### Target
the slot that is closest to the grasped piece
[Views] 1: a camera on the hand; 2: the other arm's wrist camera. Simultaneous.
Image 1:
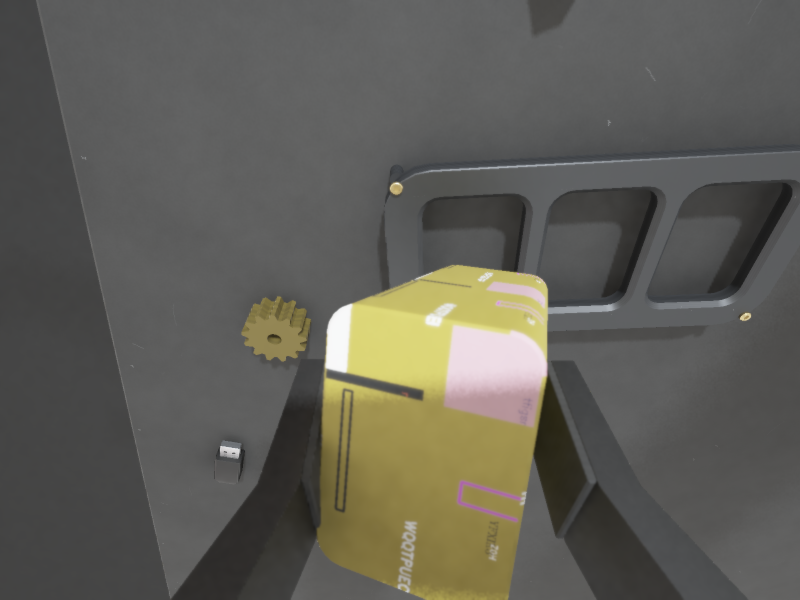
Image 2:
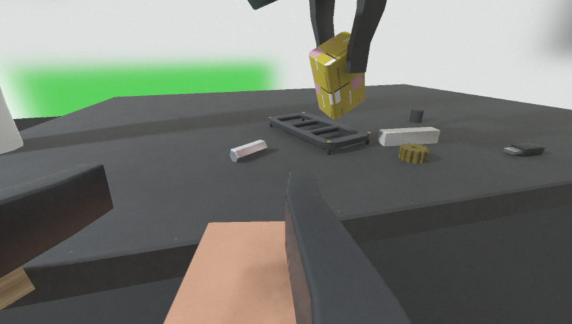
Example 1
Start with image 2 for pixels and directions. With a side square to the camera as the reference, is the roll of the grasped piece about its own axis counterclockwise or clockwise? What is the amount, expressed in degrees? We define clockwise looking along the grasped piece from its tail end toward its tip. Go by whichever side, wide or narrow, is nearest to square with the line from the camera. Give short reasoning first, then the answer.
Across its tip, its midline runs from [326, 113] to [356, 93]
Square to the camera, that would run from [322, 106] to [361, 100]
So it's rolled about 35° counterclockwise
=> counterclockwise, 35 deg
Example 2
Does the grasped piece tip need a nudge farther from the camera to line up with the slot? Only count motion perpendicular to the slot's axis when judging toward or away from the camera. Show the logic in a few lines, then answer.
Image 2: tip at [341, 103], slot at [334, 132]
Image 1: tip at [482, 343], slot at [471, 262]
Let g be the gap along the axis, d the offset away from image 2's camera, and s the offset to the right in image 2
s ≈ 6.6 mm
In image 2 it looks 37.2 mm out along the axis: 0.96 g + 0.28 d = 37.2
In image 1 it looks -2.7 mm across the axis (right is positive): 0.54 d - 0.84 s = -2.7
Solving: g = 37.2 mm, d = 5.3 mm
=> no
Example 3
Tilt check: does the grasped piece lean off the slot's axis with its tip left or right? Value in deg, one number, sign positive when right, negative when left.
+8
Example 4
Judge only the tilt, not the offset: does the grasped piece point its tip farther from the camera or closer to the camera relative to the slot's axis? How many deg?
farther, 33 deg
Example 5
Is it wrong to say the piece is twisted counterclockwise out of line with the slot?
Yes
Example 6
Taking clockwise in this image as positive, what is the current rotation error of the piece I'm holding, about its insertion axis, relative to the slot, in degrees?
+4°
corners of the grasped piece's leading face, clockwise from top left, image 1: [441, 264], [548, 278], [524, 422], [426, 399]
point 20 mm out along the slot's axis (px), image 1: [479, 293]
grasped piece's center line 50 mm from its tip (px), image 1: [451, 399]
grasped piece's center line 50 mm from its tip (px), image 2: [338, 70]
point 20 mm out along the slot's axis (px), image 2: [335, 117]
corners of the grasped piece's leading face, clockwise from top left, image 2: [318, 107], [347, 87], [366, 99], [334, 120]
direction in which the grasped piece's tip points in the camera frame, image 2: [0.26, 0.55, 0.79]
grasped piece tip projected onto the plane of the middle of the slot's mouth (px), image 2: [339, 131]
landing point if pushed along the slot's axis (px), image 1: [468, 279]
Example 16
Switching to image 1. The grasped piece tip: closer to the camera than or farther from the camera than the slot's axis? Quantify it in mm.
farther, 7.9 mm
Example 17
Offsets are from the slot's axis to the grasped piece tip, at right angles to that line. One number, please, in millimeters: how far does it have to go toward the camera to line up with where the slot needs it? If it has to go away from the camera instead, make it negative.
+7.9 mm
